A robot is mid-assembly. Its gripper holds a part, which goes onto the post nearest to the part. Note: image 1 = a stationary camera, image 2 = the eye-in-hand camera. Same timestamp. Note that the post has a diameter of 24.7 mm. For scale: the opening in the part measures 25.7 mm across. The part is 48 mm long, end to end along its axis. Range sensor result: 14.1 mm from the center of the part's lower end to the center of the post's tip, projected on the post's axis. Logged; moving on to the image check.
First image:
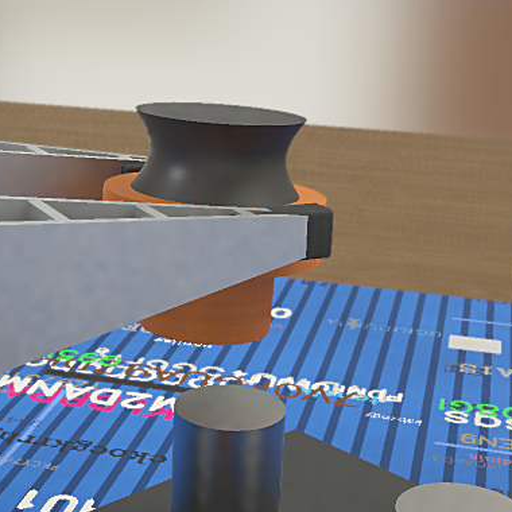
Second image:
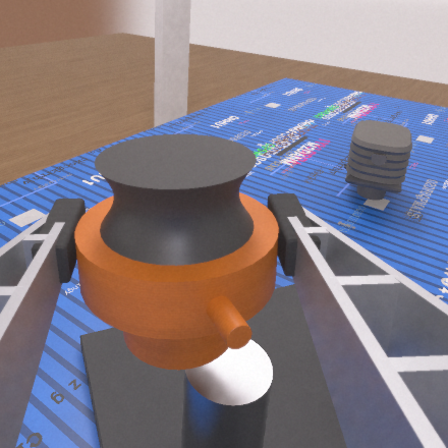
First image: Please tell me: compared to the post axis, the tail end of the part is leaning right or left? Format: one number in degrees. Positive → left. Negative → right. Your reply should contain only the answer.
-2.1
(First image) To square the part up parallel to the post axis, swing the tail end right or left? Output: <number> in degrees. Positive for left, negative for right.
2.1
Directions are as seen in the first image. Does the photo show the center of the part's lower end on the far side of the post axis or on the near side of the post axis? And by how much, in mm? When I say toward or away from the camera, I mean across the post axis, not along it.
12.6 mm to the far side
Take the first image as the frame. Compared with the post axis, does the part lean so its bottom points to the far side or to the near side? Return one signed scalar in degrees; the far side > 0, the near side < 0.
-4.0
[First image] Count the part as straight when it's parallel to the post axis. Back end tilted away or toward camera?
away
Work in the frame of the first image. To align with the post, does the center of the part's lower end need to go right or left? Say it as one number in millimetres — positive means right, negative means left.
6.6
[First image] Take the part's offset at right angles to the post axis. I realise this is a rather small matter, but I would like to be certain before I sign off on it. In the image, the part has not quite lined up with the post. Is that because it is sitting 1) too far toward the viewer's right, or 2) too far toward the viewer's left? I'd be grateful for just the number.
2
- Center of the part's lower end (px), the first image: (204, 325)
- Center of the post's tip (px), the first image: (229, 406)
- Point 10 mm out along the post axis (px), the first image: (231, 364)
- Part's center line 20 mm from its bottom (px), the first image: (210, 239)
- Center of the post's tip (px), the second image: (228, 365)
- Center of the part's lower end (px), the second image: (179, 327)
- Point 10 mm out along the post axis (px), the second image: (231, 338)
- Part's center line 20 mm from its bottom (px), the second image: (178, 262)
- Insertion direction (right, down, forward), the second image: [-0.04, 0.93, 0.37]
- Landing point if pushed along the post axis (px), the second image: (178, 366)
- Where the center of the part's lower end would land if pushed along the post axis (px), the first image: (201, 382)
